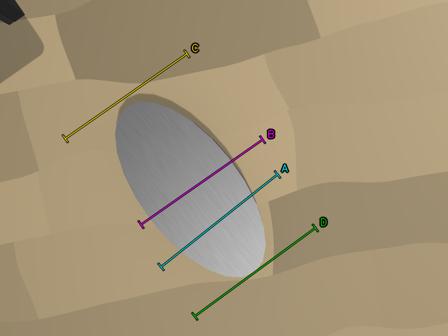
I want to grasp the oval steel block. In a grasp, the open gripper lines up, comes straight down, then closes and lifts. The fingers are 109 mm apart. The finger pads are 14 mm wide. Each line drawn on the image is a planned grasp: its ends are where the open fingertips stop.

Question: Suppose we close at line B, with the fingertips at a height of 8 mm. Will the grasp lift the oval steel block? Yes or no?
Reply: Yes
